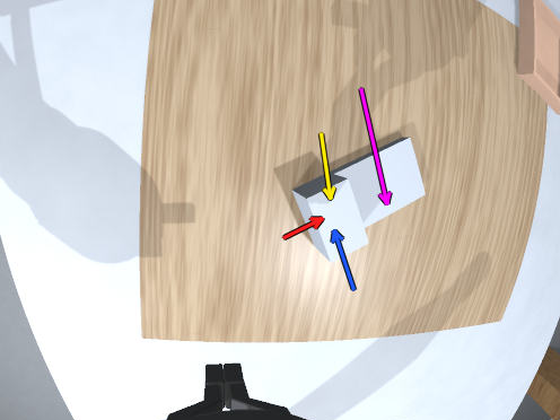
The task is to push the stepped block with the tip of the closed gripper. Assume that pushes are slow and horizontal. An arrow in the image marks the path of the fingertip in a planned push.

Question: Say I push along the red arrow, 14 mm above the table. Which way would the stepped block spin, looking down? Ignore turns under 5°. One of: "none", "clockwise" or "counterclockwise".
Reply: none

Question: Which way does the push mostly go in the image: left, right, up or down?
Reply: right
